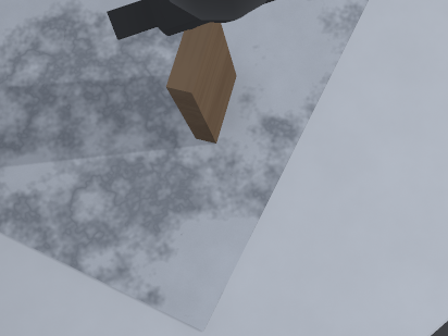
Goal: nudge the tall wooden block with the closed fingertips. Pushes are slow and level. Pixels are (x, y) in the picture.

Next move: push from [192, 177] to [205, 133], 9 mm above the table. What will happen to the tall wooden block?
It slides along with almost no turn.
